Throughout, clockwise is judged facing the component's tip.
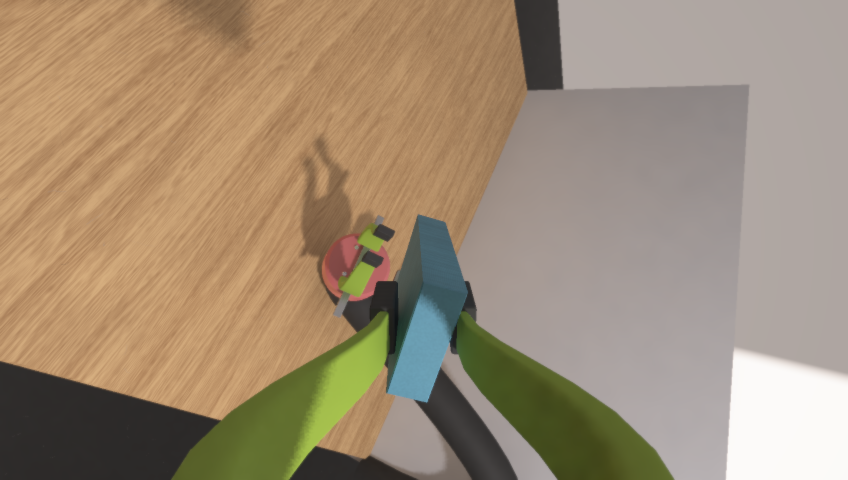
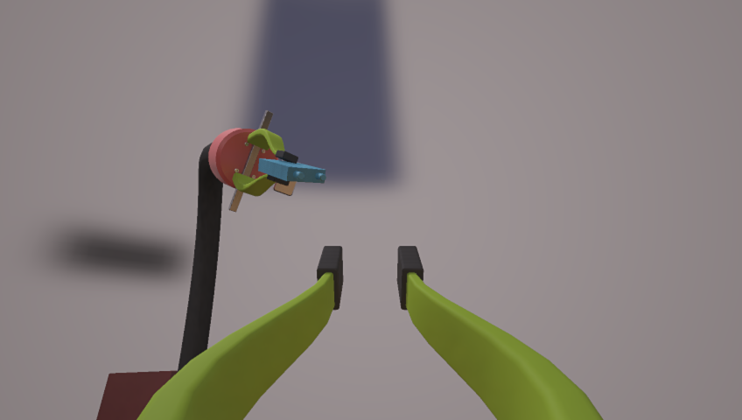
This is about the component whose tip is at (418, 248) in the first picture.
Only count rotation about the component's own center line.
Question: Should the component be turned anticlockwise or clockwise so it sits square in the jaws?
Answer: Clockwise
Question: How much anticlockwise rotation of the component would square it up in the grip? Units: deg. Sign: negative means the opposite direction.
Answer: -16.9
